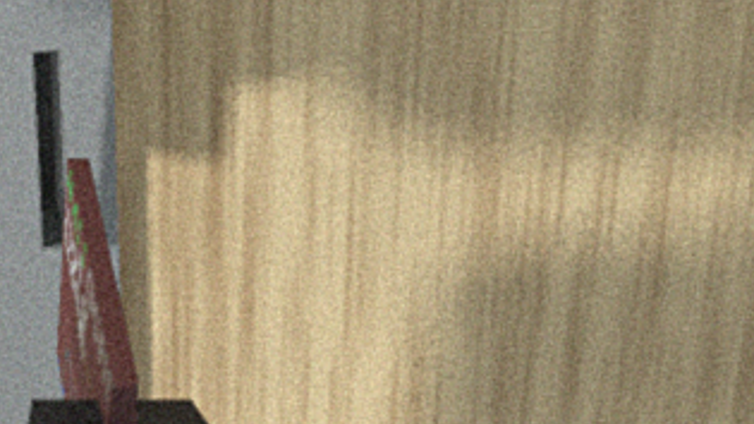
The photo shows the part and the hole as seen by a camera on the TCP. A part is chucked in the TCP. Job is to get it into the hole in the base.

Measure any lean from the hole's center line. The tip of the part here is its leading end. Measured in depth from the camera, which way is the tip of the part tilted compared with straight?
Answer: Toward the camera

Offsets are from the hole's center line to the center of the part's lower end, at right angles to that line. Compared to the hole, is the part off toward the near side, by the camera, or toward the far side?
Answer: Toward the far side, 1.5 mm.

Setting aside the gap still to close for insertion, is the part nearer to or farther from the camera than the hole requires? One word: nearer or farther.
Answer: farther

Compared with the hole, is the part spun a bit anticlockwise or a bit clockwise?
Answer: clockwise
